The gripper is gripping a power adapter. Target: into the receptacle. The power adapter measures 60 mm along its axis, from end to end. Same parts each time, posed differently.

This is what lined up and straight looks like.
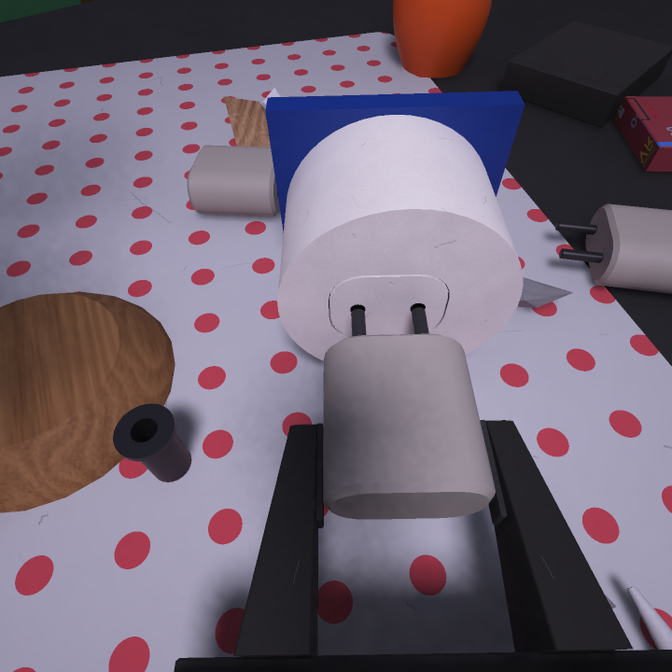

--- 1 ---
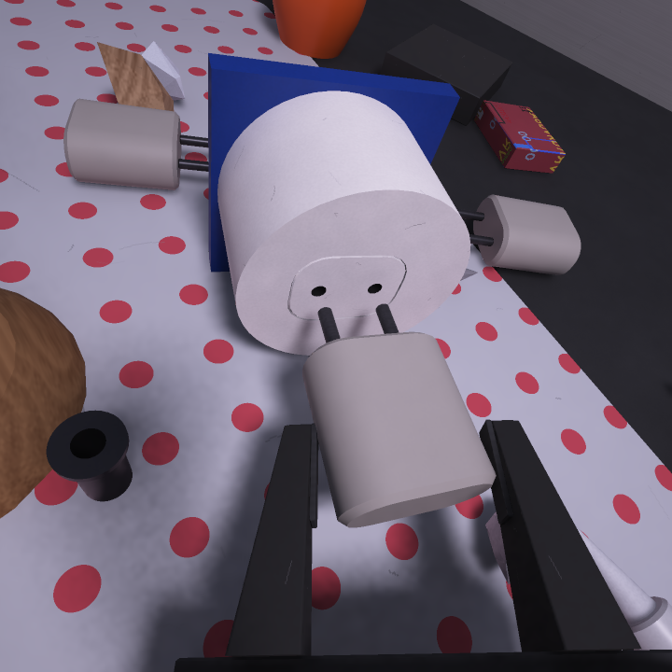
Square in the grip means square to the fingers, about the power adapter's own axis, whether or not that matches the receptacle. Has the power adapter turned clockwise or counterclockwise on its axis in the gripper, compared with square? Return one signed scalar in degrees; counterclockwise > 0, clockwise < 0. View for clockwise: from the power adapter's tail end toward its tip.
-14.7
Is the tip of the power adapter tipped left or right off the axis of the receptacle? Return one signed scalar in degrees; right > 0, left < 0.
0.4
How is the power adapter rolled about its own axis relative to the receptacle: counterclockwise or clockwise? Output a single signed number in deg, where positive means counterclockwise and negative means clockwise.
0.0
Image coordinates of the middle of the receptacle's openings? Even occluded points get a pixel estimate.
[347, 290]
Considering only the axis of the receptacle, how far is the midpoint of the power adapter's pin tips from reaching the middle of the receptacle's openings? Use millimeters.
7 mm

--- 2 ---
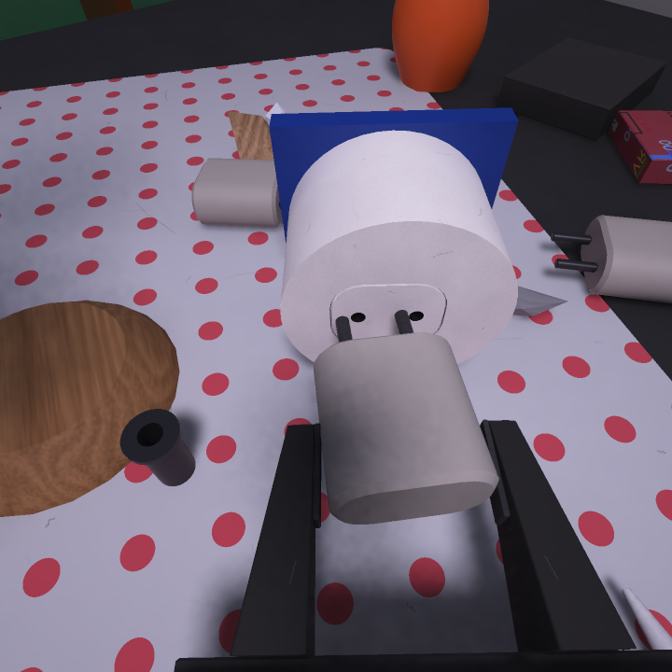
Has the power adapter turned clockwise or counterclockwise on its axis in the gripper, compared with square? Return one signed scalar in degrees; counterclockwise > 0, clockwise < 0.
0.1
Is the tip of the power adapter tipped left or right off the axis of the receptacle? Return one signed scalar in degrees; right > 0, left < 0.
-6.5
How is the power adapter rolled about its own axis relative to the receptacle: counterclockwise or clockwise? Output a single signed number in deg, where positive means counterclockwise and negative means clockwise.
0.0
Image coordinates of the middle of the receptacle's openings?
[387, 316]
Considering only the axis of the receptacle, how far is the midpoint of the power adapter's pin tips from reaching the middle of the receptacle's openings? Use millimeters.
2 mm
